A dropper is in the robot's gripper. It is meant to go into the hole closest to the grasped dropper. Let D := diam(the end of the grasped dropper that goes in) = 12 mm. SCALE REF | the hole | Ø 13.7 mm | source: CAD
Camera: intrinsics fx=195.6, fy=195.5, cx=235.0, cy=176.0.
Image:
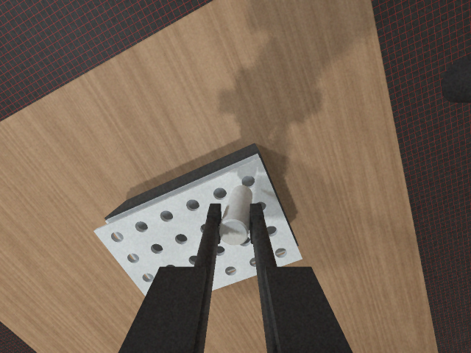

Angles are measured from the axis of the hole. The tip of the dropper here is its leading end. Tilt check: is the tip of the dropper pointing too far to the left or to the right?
right
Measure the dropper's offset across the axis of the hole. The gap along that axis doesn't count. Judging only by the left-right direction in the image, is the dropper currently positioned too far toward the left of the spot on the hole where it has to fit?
Yes
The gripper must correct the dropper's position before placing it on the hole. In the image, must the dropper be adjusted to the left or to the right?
To the right
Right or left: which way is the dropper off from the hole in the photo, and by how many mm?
Left, 4.8 mm
